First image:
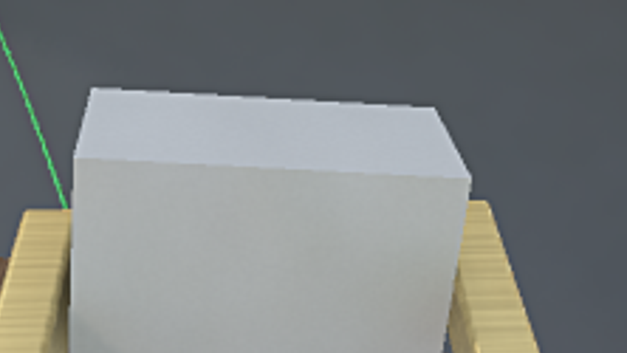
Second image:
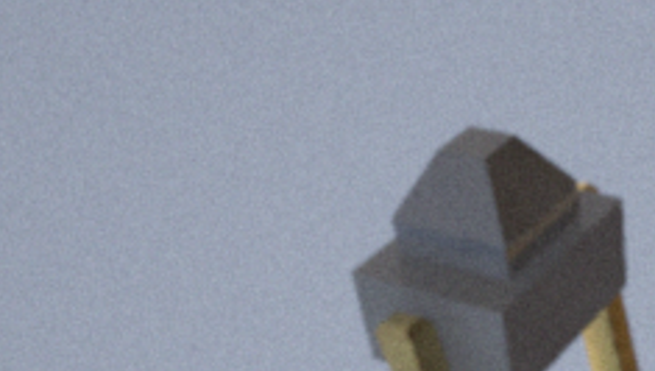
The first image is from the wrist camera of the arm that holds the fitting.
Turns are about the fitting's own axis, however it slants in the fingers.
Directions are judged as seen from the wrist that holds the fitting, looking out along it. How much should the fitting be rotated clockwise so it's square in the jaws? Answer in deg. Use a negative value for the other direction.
-6
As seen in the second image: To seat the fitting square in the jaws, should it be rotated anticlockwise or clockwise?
Clockwise
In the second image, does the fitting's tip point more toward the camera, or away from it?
Toward
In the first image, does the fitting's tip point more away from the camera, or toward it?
Away
